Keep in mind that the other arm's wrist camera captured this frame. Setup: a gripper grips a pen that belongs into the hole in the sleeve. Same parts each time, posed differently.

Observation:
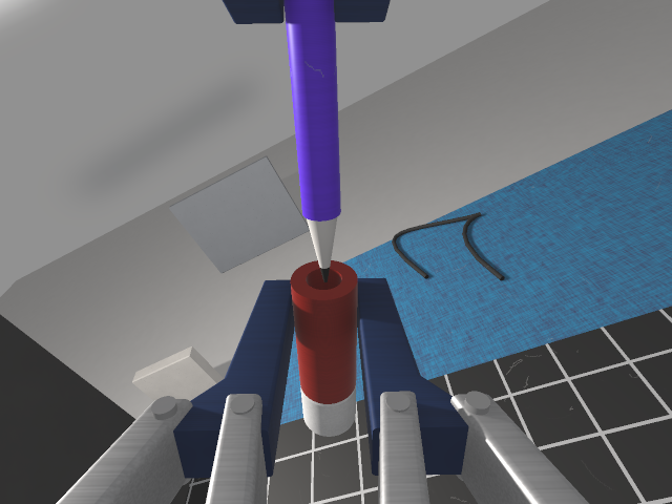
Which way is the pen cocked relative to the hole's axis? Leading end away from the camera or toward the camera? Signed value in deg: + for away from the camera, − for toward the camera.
0
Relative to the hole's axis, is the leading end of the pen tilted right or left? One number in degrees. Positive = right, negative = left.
+1

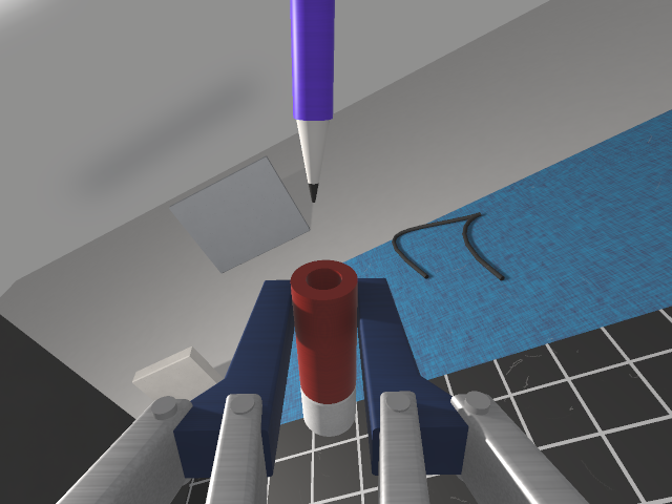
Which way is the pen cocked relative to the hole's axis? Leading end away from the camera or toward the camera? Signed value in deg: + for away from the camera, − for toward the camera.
-5
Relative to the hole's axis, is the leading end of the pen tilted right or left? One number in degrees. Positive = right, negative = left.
-2

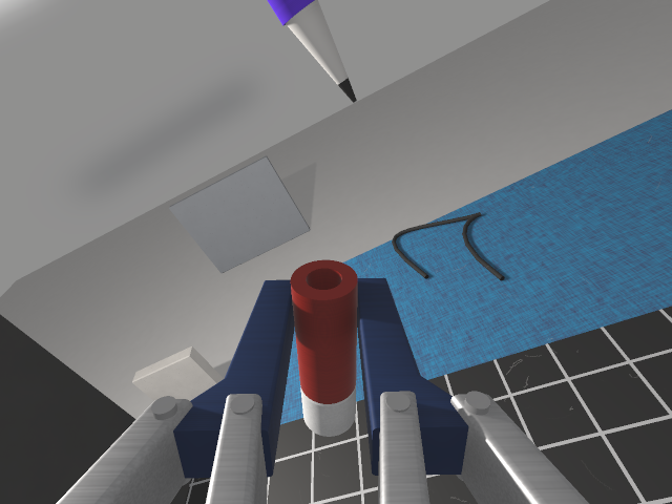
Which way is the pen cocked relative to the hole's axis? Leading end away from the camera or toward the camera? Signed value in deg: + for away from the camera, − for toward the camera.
-2
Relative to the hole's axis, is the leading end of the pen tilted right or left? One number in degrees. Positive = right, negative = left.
+32

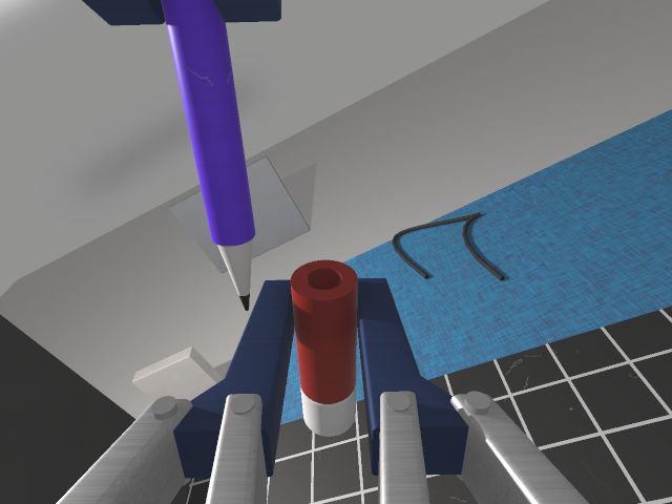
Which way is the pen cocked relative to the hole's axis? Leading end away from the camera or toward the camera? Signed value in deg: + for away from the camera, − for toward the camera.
0
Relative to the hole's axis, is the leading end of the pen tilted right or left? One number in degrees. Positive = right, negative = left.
0

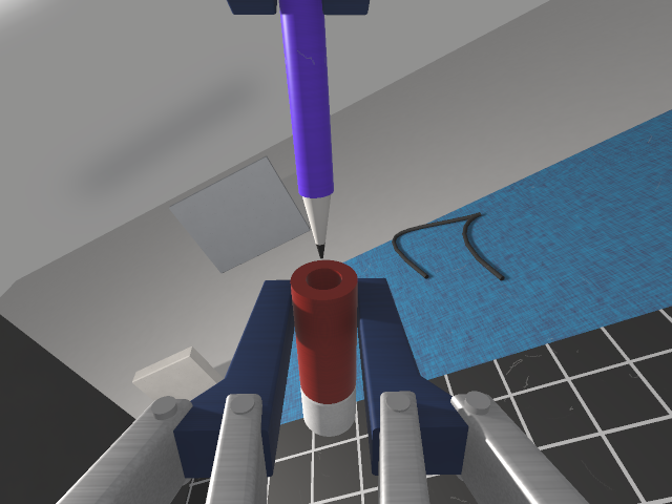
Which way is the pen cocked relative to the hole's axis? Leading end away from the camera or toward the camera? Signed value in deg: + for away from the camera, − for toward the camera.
-1
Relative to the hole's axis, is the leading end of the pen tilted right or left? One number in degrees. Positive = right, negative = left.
+2

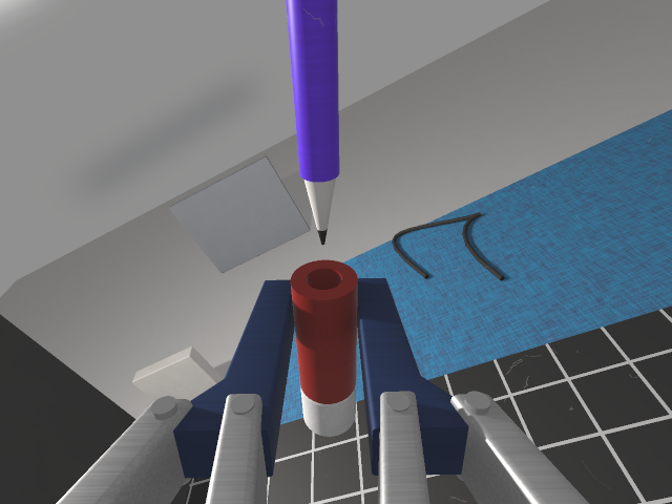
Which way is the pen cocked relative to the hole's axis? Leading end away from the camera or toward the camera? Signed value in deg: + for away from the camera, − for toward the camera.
+6
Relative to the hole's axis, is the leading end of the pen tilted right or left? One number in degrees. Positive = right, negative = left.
0

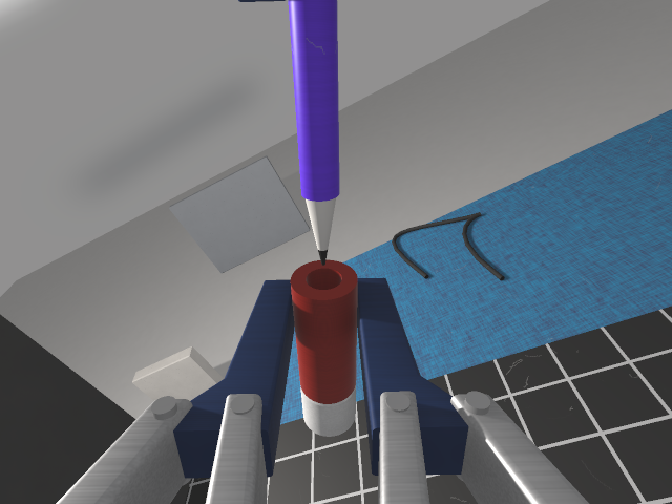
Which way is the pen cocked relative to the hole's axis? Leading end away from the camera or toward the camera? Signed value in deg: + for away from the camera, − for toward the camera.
0
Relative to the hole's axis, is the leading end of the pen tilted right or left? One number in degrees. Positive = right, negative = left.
0
